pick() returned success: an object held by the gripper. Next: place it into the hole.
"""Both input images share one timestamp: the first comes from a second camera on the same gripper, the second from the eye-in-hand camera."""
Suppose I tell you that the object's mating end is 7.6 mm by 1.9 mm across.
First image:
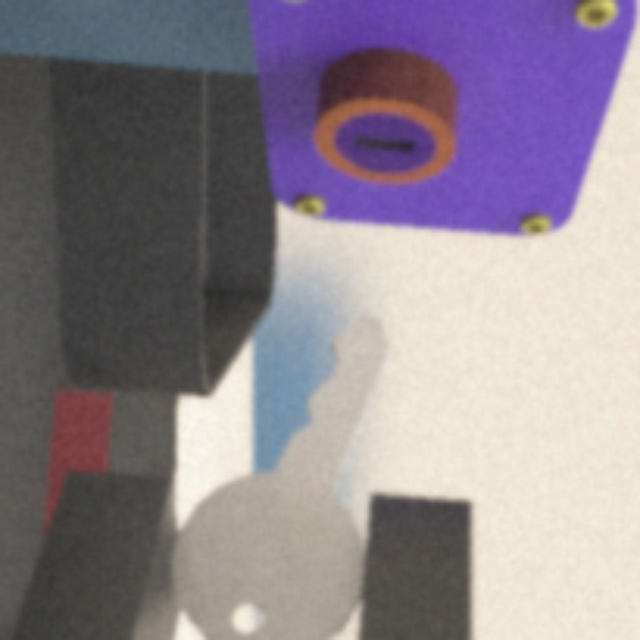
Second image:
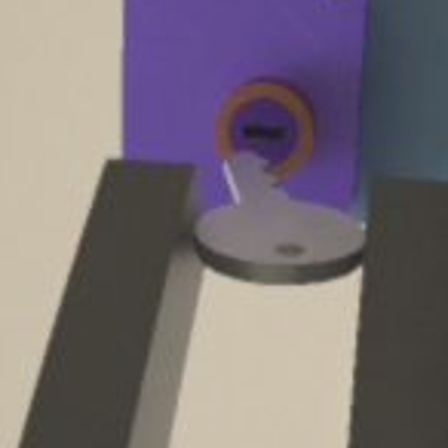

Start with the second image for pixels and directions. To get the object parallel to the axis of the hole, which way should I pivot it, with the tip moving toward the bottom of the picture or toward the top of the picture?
Down
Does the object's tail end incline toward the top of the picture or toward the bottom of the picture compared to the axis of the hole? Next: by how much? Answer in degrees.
Down, 4.8°
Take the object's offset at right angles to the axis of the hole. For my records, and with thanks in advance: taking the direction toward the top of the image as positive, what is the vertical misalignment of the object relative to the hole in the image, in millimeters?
+1.1 mm
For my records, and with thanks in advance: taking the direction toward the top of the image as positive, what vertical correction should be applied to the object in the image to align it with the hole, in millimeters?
-1.1 mm
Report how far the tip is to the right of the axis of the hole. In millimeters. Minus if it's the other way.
0.3
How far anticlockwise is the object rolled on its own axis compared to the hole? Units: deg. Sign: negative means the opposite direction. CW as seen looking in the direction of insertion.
0.0
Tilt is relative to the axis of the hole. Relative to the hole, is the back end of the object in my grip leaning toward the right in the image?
Yes
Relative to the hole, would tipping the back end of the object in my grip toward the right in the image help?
No
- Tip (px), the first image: (370, 319)
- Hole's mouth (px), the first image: (385, 144)
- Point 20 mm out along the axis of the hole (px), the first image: (374, 283)
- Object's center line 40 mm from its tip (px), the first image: (255, 601)
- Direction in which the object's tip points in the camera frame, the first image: [0.33, -0.90, 0.27]
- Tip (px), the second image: (245, 158)
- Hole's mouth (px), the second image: (263, 132)
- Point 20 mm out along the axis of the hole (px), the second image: (247, 158)
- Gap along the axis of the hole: 24.3 mm
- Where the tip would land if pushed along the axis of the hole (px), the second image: (264, 126)
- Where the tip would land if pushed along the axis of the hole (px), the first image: (383, 149)
